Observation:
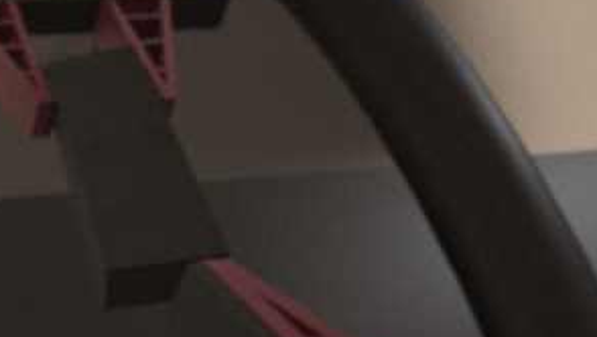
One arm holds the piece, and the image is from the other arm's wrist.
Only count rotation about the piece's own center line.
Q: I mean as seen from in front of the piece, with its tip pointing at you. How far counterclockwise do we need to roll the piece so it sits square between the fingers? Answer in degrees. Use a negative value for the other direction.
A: -12.2

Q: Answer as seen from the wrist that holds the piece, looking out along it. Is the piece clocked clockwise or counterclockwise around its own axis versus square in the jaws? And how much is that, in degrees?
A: 12.2 deg clockwise

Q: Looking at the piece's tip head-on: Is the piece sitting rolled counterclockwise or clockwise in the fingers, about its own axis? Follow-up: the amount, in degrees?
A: 12.2 deg counterclockwise

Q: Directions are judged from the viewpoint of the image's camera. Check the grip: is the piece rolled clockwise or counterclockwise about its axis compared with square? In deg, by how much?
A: 12.2 deg counterclockwise
